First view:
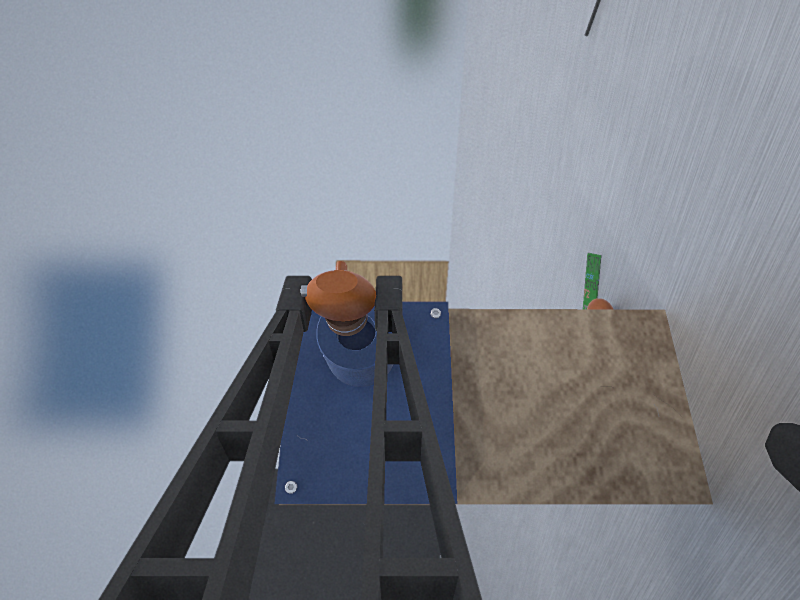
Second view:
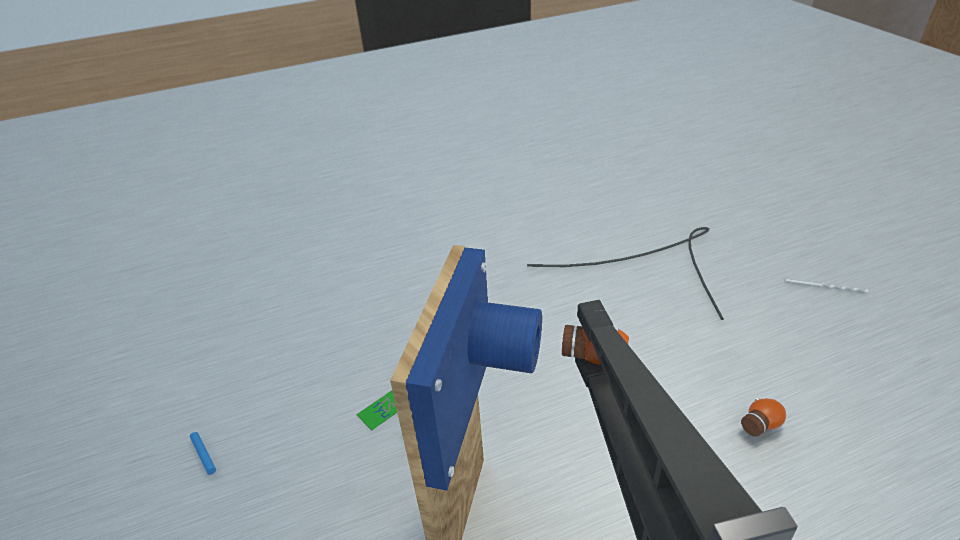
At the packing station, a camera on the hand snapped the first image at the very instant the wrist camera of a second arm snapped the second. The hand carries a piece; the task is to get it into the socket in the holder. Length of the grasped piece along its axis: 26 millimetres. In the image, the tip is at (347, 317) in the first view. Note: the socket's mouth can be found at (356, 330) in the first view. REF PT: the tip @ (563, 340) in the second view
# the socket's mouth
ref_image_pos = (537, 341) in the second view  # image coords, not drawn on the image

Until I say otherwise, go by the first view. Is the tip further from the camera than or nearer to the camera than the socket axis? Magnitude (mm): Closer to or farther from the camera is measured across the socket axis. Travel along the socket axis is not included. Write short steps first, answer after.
The first view: tip at (347, 317), socket at (356, 330)
The second view: tip at (563, 340), socket at (537, 341)
Let g be the gap along the axis, d the offset away from the first view's camera, and s the offset to the right in the first view
s ≈ -1.7 mm
In the first view it looks 5.0 mm out along the axis: 0.33 g + 0.94 d + 0.02 s = 5.0
In the second view it looks 10.9 mm out along the axis: 0.99 g + 0.06 d + 0.1 s = 10.9
Solving: g = 11.1 mm, d = 1.5 mm
=> 1.5 mm further
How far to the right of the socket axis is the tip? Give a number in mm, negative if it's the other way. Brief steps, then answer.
Tip at (347, 317), socket at (356, 330)
Gap along the axis ≈ 11.1 mm
Pushed straight in, it lands at (350, 328)
Its miss has a component of 5.0 px to the left
Scale that way ≈ 2.91 px/mm
Offset = 5.0 / 2.91 = 1.7 mm
=> -1.7
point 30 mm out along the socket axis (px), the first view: (347, 296)
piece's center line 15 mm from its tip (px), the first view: (341, 298)
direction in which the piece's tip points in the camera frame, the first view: [0.00, 0.40, 0.92]
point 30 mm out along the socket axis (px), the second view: (608, 351)
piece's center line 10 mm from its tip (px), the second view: (587, 343)
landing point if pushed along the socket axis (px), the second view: (537, 336)
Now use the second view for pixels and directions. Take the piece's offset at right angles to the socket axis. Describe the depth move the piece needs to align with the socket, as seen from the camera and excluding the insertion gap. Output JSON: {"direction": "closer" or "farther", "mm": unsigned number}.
{"direction": "farther", "mm": 0.9}
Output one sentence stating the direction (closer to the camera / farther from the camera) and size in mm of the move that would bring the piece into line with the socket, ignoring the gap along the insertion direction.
Move it 0.9 mm farther from the camera.
